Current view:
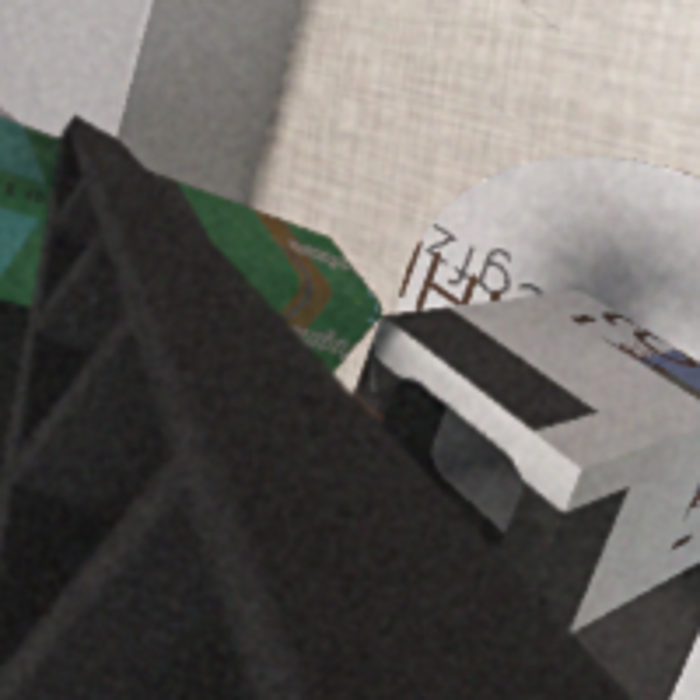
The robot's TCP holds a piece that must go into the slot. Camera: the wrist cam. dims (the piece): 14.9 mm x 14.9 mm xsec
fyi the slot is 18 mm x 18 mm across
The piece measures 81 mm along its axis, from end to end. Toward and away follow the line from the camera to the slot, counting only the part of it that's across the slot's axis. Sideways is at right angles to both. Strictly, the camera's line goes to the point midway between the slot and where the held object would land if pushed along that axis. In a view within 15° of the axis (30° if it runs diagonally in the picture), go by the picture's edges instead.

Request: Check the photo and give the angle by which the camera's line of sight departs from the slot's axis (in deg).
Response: 36

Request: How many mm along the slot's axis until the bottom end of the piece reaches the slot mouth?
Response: 3.9 mm

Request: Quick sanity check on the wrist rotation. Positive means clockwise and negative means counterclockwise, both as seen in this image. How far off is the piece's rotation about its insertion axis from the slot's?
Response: 13°

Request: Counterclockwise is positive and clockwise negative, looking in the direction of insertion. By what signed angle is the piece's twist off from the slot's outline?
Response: -13°

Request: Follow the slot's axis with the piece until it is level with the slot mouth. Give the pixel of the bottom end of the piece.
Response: (343, 304)

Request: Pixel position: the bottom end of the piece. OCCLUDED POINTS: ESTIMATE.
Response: (326, 306)

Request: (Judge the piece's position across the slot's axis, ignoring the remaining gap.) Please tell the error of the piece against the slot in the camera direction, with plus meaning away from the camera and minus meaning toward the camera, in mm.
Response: +5.0 mm

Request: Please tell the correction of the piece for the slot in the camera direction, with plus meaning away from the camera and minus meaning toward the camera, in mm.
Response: -5.0 mm

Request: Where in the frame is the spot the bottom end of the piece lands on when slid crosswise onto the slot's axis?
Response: (416, 483)

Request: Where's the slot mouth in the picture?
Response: (434, 477)

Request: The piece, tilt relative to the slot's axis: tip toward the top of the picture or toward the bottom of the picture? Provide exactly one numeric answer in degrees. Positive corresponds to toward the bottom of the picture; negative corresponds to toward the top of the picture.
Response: 15
